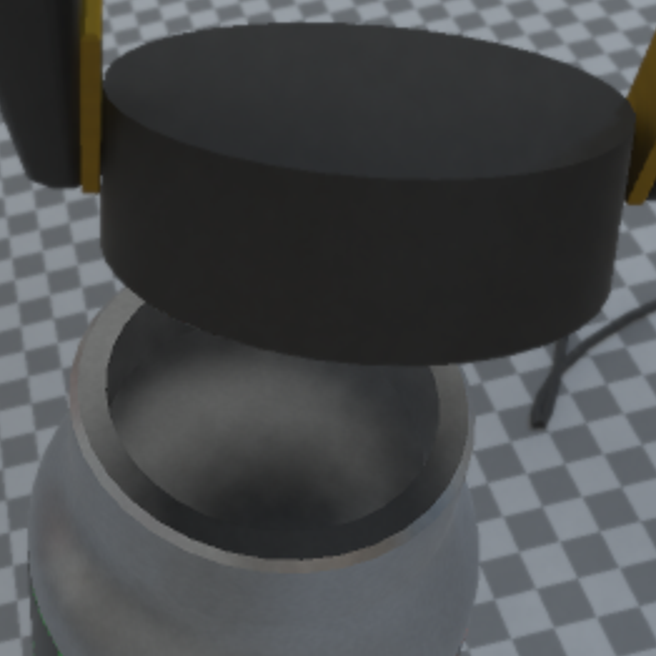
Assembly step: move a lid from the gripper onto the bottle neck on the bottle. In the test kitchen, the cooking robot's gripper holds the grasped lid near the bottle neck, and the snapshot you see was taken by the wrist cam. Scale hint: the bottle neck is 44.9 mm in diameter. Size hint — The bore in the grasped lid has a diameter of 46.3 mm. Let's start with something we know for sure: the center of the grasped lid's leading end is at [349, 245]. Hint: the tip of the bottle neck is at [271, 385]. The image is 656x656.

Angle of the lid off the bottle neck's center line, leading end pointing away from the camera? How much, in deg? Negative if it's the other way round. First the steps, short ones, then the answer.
If it were straight, the lid would be seen about 45° from end-on
It's seen about 67° from end-on
Its tail end leans 67 - 45 = 22° away from the camera, so its leading end points towards the camera
=> -22
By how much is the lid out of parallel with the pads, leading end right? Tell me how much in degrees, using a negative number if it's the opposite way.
0
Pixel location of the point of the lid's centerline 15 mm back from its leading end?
[360, 100]
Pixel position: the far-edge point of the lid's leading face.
[365, 162]
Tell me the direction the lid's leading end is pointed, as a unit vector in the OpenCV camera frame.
[-0.03, 0.95, 0.31]
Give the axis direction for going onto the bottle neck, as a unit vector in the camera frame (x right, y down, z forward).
[-0.03, 0.77, 0.64]
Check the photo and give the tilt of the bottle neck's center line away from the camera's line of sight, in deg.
39°
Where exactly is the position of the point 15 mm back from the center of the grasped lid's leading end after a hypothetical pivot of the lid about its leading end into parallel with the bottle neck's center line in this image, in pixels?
[370, 129]
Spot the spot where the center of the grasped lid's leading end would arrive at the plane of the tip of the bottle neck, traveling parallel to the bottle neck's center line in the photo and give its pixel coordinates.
[321, 394]
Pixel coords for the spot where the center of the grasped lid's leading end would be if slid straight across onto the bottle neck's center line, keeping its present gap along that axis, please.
[293, 235]
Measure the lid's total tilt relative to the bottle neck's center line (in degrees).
22°
